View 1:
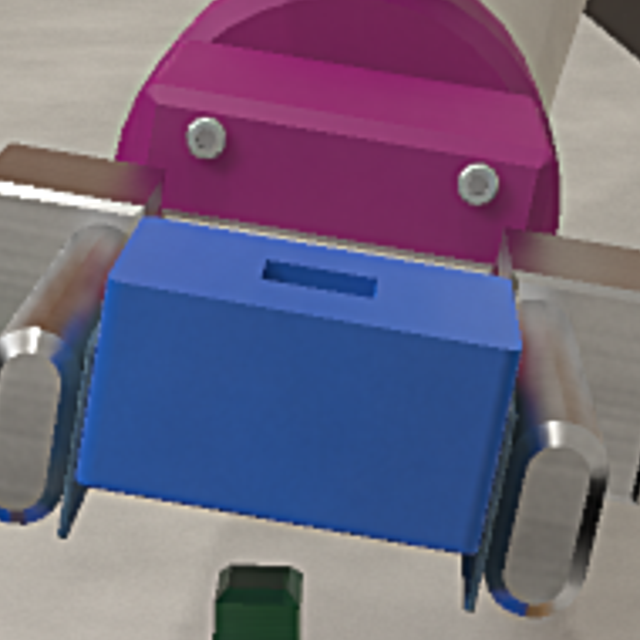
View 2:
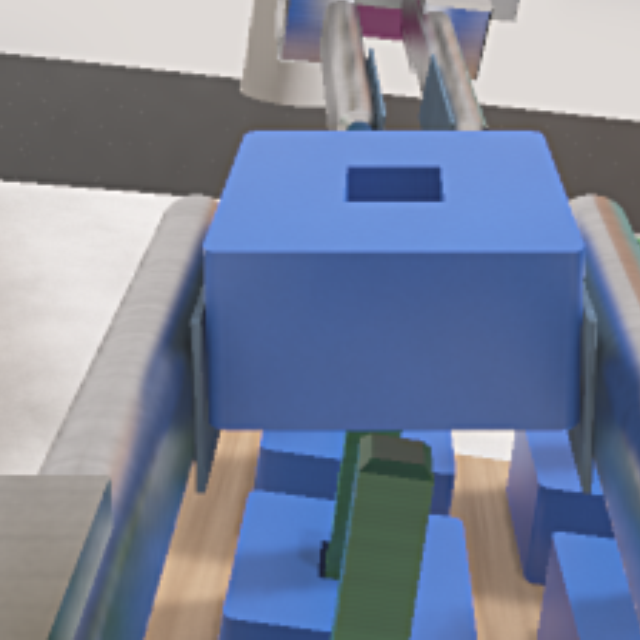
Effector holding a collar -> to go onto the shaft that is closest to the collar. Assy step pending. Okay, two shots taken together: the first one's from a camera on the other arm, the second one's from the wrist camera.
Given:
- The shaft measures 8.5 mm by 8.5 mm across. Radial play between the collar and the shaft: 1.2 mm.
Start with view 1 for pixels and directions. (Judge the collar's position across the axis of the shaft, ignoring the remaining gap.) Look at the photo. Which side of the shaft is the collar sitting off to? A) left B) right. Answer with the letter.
B
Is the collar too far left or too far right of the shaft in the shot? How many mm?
Right, 2 mm
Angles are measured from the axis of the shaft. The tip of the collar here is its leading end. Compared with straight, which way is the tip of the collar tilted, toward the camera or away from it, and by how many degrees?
Toward the camera, 6°
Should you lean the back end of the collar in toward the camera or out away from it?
toward
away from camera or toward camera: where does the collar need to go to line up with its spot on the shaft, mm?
away from camera, 2 mm
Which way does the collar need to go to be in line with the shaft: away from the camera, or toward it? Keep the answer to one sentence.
It needs to go away from the camera.
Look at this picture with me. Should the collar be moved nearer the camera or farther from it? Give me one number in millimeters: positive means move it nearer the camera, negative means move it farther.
-2 mm
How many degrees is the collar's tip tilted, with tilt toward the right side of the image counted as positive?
-9°
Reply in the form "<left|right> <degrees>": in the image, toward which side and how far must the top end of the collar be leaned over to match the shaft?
left 9
